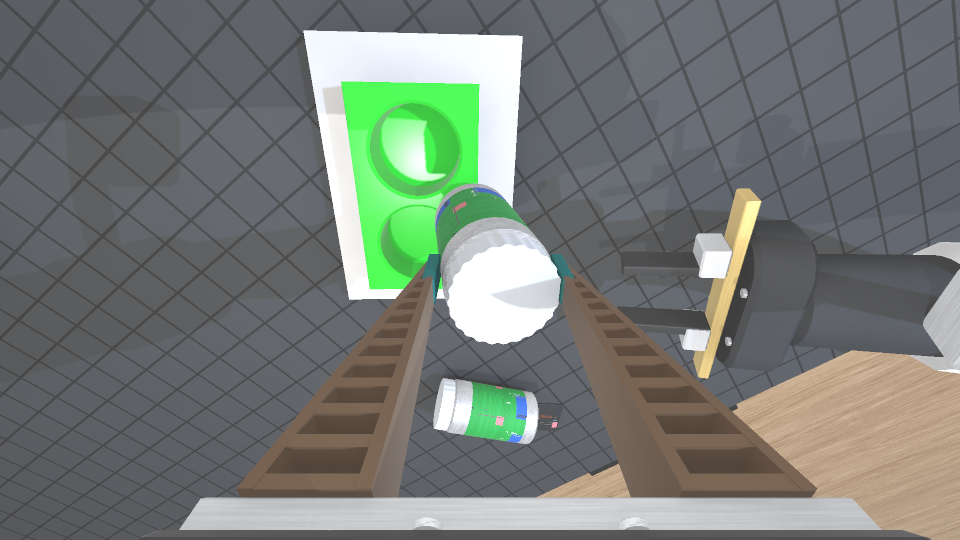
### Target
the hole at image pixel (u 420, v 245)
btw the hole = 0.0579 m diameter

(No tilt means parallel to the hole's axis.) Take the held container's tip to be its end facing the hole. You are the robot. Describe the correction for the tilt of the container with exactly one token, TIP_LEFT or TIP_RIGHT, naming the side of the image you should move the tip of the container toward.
TIP_RIGHT
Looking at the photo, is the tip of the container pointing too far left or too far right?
It's pointing too far left.
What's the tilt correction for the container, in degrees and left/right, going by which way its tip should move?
6° right
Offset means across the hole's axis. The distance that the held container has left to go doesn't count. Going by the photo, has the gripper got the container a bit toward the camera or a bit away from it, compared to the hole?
A bit toward the camera, 26.4 mm.
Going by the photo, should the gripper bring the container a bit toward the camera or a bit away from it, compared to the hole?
A bit away from the camera, 26.4 mm.
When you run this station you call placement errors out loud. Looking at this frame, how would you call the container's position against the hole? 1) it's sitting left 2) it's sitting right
2
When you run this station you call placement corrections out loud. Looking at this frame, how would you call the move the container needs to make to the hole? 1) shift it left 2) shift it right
1
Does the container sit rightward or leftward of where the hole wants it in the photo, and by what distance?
Rightward, 34.5 mm
